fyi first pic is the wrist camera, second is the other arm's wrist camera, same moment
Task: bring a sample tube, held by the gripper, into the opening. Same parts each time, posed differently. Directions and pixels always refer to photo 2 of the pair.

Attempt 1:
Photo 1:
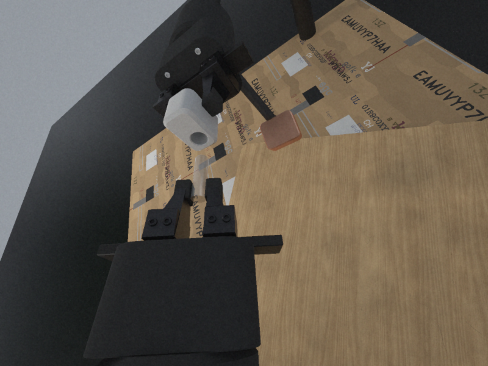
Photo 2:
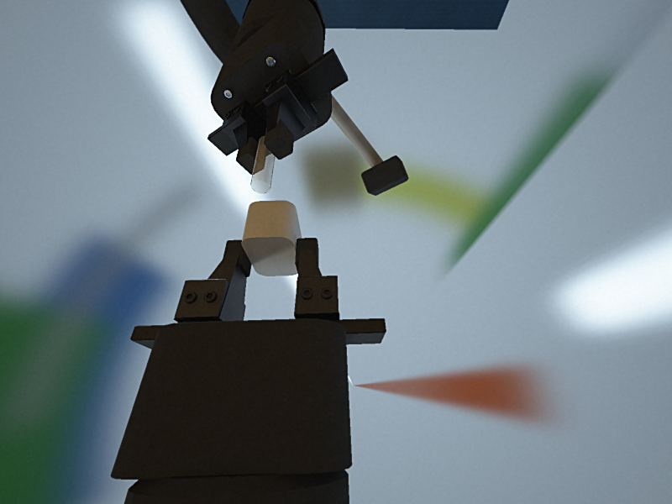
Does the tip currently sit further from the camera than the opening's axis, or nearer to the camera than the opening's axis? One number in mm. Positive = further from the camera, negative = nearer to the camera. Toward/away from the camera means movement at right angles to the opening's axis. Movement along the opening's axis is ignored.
-9.3

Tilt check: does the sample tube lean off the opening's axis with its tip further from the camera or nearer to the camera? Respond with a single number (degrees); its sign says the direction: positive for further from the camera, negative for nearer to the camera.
0.0
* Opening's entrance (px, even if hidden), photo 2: (277, 212)

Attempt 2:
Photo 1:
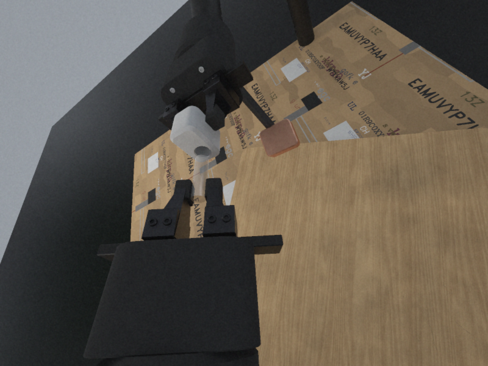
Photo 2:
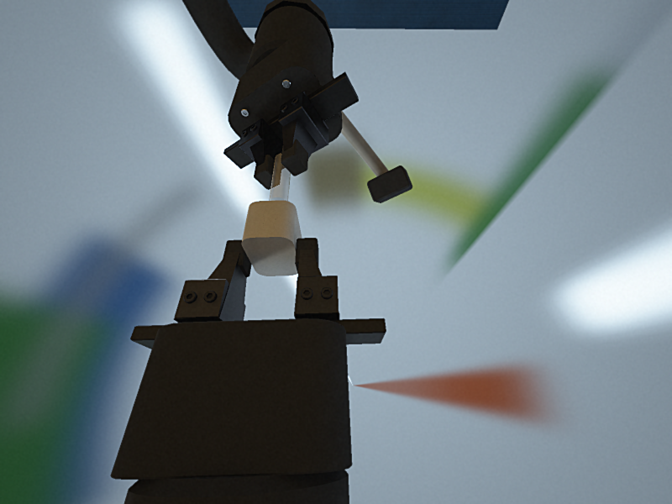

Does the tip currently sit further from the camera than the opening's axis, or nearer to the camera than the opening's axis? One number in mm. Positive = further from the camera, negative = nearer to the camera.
0.0

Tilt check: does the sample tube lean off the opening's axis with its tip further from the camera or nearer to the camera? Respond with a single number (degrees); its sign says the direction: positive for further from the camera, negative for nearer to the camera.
0.0
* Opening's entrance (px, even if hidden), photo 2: (277, 212)

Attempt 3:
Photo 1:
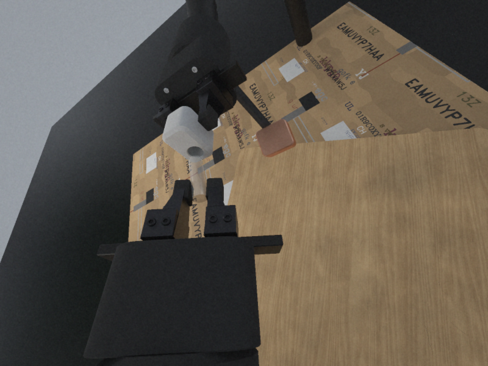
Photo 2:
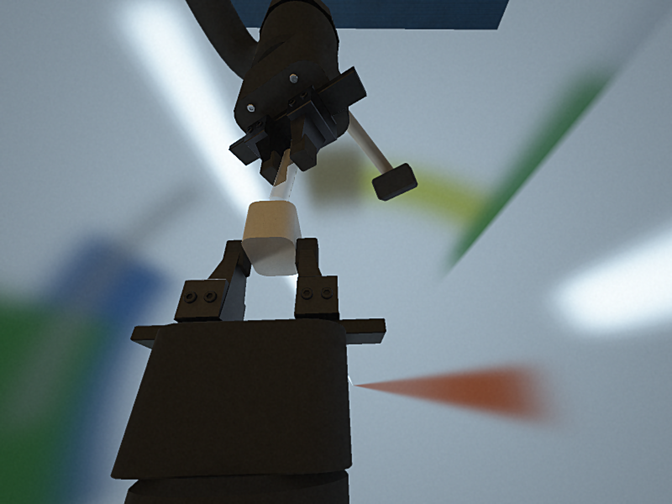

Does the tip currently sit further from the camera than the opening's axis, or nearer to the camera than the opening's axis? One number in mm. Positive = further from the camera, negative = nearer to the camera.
-0.6

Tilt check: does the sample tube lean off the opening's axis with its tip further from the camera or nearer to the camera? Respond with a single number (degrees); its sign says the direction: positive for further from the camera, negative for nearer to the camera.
7.0
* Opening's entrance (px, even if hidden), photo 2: (277, 212)

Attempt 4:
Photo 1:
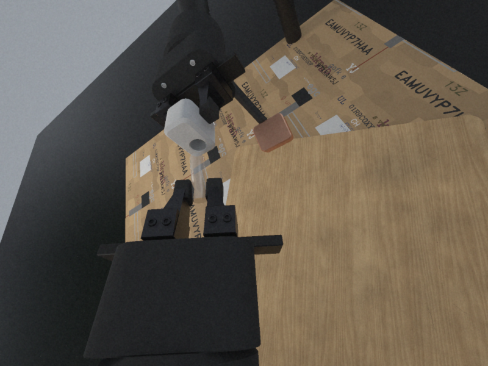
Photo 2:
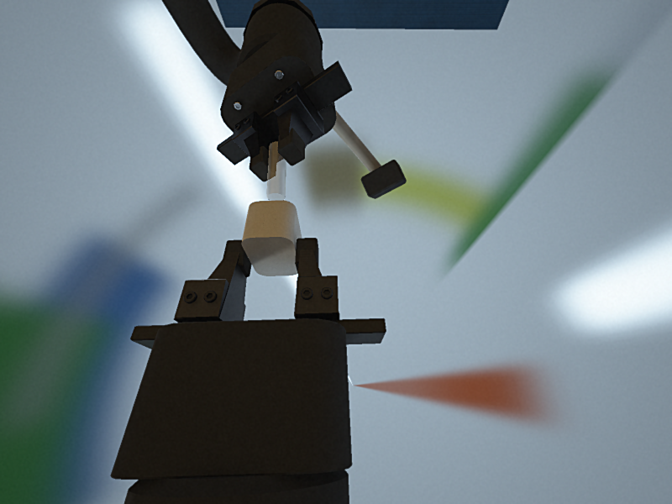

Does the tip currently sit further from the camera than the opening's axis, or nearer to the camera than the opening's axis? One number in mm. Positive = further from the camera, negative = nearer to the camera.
-0.1

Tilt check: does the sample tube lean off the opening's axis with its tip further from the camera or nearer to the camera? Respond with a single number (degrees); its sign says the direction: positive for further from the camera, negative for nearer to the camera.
9.0
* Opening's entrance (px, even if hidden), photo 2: (277, 212)
